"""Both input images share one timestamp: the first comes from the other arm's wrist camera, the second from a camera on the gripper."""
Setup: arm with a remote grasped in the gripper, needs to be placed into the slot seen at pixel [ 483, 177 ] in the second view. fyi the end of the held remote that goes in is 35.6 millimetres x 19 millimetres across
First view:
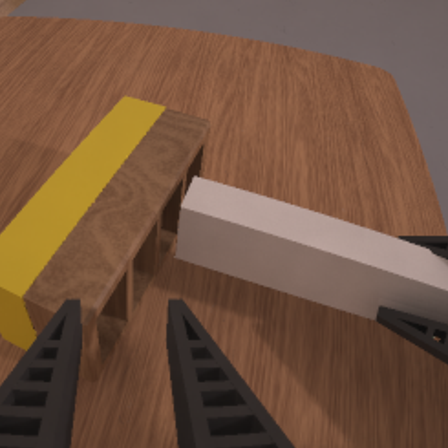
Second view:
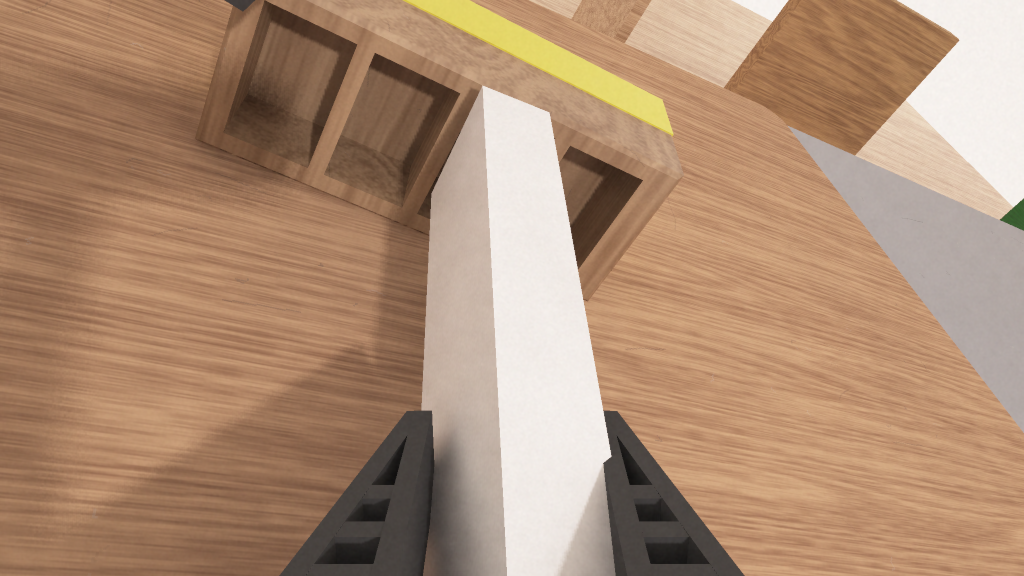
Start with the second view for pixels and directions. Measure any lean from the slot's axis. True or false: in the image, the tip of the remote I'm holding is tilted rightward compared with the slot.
False
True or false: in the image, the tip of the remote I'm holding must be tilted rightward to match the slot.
True
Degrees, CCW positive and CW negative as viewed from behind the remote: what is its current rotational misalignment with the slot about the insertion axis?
2°
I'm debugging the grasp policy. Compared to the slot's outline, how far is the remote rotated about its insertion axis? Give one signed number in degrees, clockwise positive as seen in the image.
-2°
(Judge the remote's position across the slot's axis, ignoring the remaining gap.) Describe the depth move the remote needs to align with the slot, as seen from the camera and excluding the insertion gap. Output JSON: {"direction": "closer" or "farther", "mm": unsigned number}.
{"direction": "farther", "mm": 12.0}
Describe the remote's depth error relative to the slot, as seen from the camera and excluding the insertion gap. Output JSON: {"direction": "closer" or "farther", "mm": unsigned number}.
{"direction": "closer", "mm": 12.0}
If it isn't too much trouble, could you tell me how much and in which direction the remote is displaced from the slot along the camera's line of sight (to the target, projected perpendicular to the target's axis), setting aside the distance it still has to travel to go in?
12.0 mm toward the camera
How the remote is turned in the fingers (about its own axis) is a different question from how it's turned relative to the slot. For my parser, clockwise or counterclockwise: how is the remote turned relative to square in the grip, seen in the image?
clockwise
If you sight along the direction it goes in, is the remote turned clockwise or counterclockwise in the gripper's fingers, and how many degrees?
Clockwise, 25 degrees
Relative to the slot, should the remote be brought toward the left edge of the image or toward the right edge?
It should be brought toward the left edge.
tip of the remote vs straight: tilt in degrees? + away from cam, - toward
-2°
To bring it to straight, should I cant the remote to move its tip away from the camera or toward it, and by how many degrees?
Tip away from the camera, 2°
